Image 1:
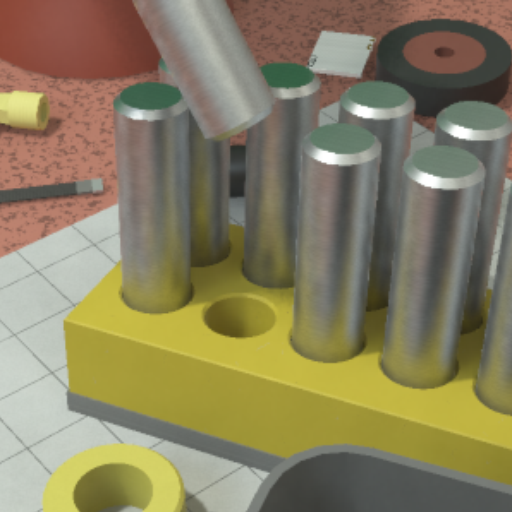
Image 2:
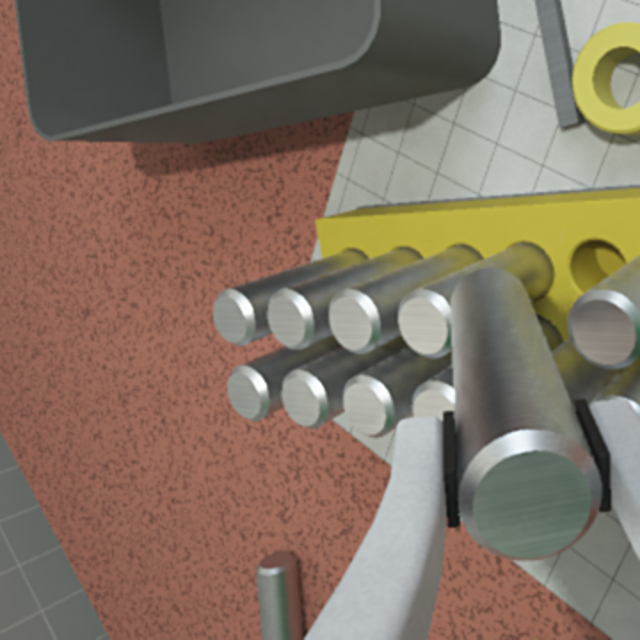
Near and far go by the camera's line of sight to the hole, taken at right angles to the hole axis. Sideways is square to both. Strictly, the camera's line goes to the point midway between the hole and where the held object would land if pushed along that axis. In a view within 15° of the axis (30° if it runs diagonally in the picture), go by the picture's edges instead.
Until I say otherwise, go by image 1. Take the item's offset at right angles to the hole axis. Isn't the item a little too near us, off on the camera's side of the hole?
Yes
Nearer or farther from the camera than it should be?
nearer
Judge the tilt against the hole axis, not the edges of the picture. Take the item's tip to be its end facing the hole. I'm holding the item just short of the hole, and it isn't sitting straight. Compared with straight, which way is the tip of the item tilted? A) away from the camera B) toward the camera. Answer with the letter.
B
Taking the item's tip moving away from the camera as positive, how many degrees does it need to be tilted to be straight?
19.5°
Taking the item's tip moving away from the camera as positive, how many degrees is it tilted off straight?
-19.5°
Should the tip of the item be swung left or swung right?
It should be swung left.
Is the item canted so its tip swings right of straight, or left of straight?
Right
